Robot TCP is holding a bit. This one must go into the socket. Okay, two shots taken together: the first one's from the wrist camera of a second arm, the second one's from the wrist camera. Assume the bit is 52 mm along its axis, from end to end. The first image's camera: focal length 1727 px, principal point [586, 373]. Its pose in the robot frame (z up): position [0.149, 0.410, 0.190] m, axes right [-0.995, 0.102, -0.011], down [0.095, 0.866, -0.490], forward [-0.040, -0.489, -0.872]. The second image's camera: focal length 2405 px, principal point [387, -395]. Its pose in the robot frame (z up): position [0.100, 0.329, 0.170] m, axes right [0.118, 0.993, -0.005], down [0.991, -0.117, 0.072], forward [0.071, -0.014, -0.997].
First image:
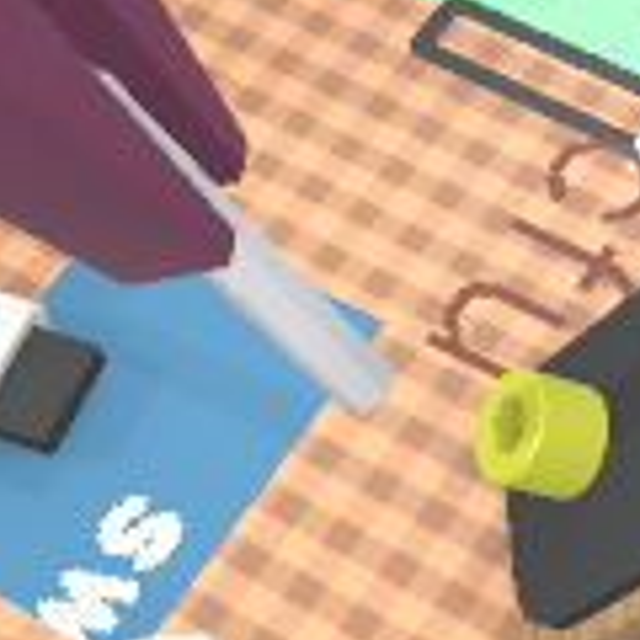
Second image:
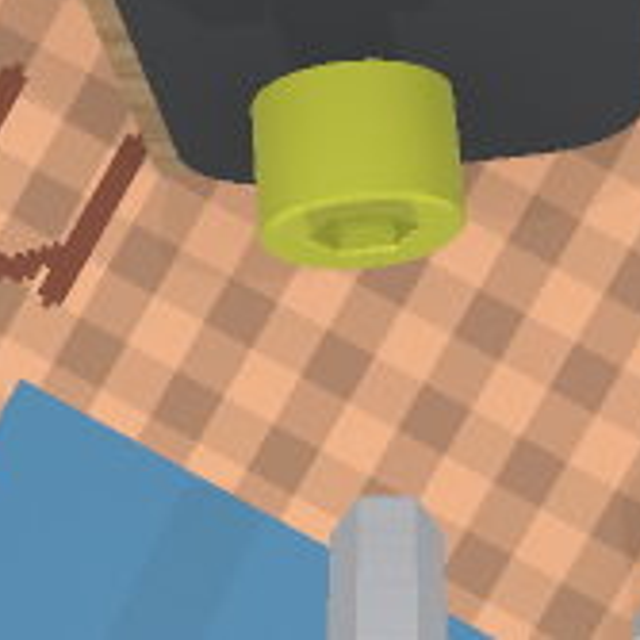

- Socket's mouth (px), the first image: [506, 425]
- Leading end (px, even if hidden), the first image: [367, 387]
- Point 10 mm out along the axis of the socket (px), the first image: [431, 405]
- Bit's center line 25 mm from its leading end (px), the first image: [245, 266]
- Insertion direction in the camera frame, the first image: [0.79, 0.23, 0.57]
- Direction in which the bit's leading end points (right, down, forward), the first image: [0.35, 0.46, 0.82]
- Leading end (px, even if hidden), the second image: [387, 528]
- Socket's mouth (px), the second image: [363, 235]
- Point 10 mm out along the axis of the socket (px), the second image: [377, 393]
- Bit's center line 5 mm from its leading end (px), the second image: [387, 594]
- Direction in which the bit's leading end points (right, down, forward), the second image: [0.00, -0.41, 0.91]
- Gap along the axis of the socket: 18.0 mm
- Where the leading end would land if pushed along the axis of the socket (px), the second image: [361, 235]
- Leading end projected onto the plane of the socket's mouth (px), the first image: [507, 424]
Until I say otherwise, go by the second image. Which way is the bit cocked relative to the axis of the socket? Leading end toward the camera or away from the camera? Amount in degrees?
Away, 32 deg
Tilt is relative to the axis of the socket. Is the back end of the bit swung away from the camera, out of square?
No
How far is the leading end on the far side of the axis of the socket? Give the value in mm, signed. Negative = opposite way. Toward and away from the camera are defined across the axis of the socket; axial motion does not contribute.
-0.1
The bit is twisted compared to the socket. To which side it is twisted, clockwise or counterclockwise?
Clockwise
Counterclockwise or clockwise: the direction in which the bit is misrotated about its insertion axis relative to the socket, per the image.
clockwise
